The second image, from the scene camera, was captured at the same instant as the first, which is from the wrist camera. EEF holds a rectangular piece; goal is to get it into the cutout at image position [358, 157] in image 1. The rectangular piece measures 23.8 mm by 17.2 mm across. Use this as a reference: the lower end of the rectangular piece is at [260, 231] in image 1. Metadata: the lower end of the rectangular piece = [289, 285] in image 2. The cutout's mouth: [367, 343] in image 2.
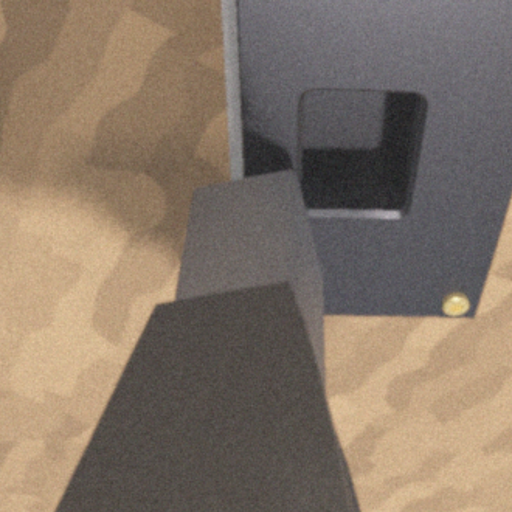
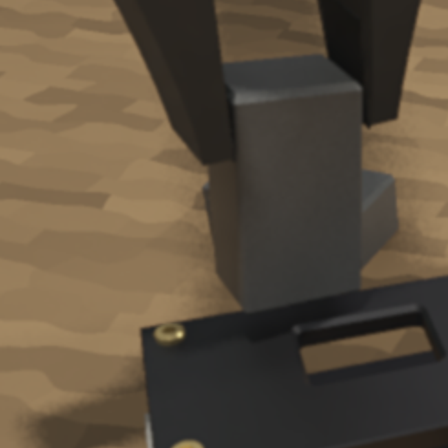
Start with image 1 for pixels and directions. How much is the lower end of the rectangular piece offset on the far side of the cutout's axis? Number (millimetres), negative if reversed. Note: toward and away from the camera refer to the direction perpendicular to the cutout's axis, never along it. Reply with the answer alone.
10.5
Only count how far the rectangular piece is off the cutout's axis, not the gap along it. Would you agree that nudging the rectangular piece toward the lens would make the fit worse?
No
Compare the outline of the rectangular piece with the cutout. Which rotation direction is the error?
Counterclockwise
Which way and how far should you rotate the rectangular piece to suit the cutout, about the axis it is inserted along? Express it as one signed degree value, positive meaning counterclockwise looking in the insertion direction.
-13°
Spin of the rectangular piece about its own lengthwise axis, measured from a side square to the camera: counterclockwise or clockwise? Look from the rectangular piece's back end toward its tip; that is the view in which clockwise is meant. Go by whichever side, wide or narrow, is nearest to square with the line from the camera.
counterclockwise
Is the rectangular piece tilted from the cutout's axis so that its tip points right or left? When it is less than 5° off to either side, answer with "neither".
neither
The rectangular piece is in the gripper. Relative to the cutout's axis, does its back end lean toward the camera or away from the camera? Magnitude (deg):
toward, 6°
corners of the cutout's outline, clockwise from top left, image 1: [304, 93], [423, 97], [404, 214], [300, 212]
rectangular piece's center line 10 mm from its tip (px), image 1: [258, 268]
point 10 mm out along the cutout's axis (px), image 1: [364, 195]
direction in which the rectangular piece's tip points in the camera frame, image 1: [0.06, -0.80, 0.60]
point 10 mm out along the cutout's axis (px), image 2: [363, 300]
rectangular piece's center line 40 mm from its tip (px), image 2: [282, 93]
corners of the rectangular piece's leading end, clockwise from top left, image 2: [222, 278], [325, 257], [355, 291], [249, 314]
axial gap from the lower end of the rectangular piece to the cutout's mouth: 5.6 mm
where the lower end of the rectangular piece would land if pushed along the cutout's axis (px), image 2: [292, 308]
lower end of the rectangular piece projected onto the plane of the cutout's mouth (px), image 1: [260, 209]
